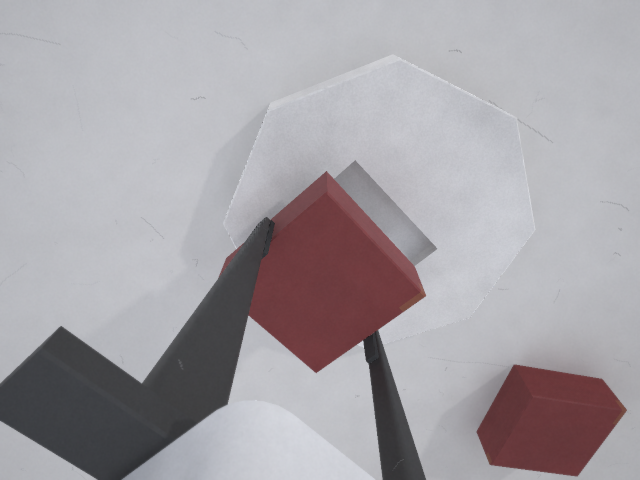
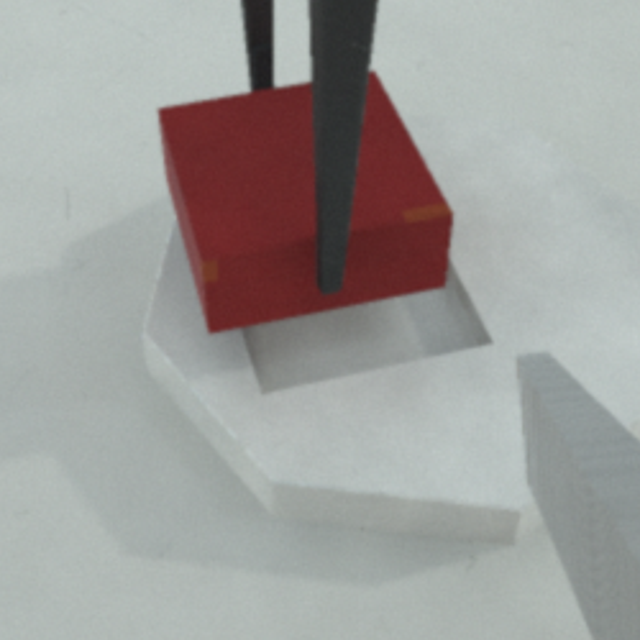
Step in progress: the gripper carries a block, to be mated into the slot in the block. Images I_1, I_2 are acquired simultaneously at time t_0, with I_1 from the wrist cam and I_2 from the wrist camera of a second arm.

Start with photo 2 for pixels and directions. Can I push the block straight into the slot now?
Not yet. Tilt the block's back end 2 deg toward the viewer, pivoting on its leading end. Shift the block 0.0120 m to the right and 0.0055 m toward the viewer. Then slide it straight in.
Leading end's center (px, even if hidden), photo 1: [321, 261]
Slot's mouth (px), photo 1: [348, 247]
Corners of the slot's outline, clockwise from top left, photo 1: [258, 245], [355, 160], [437, 248], [343, 319]
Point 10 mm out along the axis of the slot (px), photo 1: [350, 258]
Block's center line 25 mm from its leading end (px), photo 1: [321, 292]
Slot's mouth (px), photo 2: [342, 281]
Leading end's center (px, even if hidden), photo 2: [297, 232]
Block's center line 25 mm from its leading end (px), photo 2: [296, 156]
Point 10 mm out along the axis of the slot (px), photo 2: [344, 255]
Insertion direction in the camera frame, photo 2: [0.04, 0.69, 0.73]
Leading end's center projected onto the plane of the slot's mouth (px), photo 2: [297, 264]
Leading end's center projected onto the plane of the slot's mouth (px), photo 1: [320, 248]
